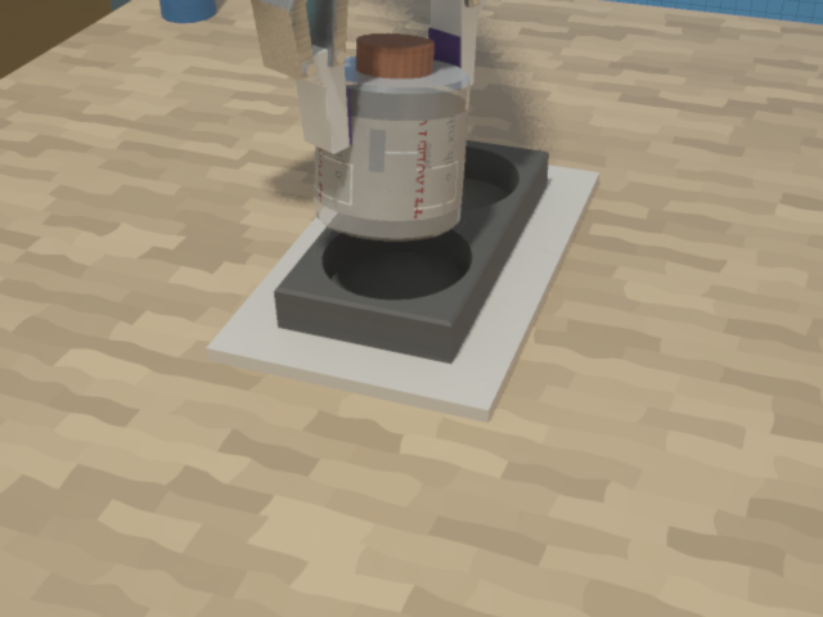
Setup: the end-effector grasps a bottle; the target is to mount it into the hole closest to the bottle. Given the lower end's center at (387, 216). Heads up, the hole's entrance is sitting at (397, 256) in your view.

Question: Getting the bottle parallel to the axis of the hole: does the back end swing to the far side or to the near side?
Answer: near side
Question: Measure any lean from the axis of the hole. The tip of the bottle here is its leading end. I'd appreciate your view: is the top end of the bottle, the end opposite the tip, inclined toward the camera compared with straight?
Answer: No
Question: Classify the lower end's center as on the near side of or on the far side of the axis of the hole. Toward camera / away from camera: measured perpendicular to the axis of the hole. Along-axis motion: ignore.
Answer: far side
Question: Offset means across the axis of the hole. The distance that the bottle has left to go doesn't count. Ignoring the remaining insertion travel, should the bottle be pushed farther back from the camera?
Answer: No.
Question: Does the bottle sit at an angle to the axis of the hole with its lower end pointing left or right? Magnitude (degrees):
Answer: 4.6° left
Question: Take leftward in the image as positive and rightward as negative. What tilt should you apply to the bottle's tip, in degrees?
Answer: -4.6°
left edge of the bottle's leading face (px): (318, 213)
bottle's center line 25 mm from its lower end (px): (389, 160)
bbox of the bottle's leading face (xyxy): [318, 194, 455, 240]
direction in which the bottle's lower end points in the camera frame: [-0.05, 0.91, 0.41]
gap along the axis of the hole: 0.0184 m
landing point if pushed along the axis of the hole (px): (388, 252)
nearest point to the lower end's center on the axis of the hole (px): (395, 220)
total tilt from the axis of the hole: 11.9°
